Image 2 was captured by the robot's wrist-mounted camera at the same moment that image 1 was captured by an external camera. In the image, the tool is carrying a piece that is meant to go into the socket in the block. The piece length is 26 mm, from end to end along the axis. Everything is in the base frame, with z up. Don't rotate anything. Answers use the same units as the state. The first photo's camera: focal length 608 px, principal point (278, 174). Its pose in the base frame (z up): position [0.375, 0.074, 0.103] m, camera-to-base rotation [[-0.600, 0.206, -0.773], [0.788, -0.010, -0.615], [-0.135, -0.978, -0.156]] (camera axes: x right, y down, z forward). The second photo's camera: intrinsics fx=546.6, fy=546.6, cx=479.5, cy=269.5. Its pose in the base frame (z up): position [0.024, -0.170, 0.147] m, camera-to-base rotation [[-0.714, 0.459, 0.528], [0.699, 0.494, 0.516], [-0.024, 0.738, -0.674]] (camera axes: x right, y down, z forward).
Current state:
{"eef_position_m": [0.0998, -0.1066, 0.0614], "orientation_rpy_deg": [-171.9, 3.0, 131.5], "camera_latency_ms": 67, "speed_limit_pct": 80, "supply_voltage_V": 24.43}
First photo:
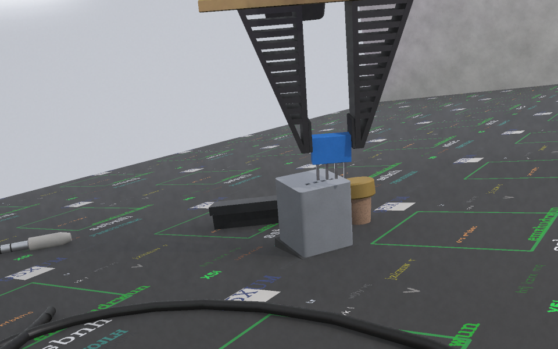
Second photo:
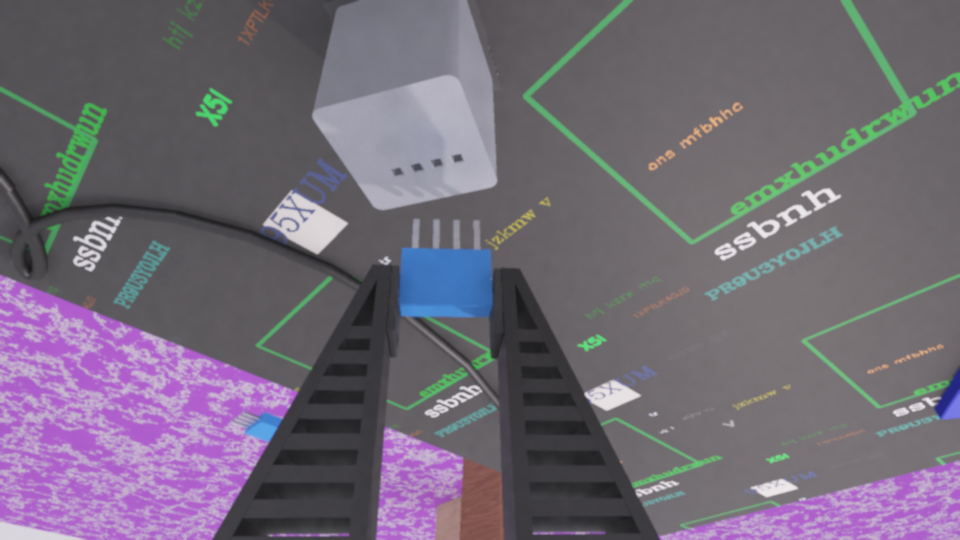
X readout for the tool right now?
0.0998

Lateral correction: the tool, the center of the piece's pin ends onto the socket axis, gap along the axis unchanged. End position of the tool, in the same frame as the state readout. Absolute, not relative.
[0.0928, -0.1195, 0.0636]
